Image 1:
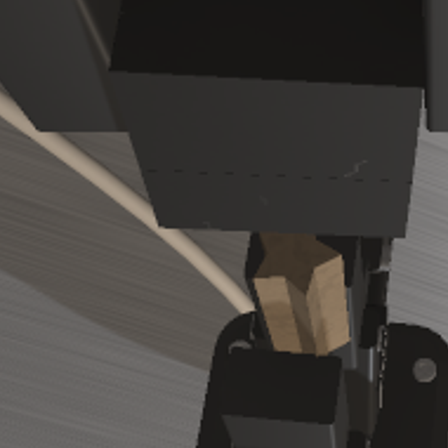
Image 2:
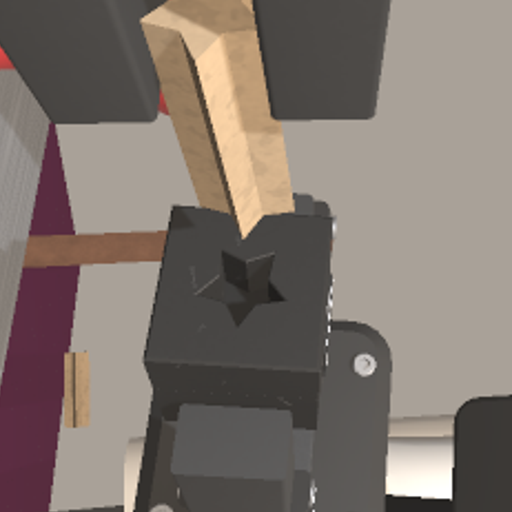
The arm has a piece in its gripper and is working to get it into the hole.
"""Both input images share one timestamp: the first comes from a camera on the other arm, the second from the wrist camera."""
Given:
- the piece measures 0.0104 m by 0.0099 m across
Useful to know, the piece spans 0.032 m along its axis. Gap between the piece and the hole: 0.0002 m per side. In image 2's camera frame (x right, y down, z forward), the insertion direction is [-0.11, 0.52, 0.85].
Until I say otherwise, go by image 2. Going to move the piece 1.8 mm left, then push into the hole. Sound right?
Not yet. Swing the piece's tail end 4° right, pivoting on its tip. Then make that move, and guide it straight in.
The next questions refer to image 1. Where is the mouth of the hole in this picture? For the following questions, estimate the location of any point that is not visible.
[291, 135]
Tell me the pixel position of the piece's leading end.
[294, 253]
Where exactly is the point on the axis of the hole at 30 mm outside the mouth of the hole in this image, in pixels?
[301, 270]
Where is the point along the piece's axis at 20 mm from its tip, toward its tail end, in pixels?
[305, 312]
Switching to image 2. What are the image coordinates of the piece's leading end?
[249, 195]
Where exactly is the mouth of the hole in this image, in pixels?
[242, 284]
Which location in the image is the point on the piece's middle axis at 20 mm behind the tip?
[224, 91]
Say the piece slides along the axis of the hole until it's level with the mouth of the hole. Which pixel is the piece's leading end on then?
[256, 281]
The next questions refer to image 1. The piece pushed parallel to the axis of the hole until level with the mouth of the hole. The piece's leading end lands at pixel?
[285, 150]
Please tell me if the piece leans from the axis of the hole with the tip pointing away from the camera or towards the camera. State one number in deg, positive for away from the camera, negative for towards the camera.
-3
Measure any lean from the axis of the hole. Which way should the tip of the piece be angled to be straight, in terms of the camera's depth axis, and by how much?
Away from the camera, 3°
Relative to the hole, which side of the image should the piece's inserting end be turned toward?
Right
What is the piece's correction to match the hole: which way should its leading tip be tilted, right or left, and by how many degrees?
Right, 3 degrees
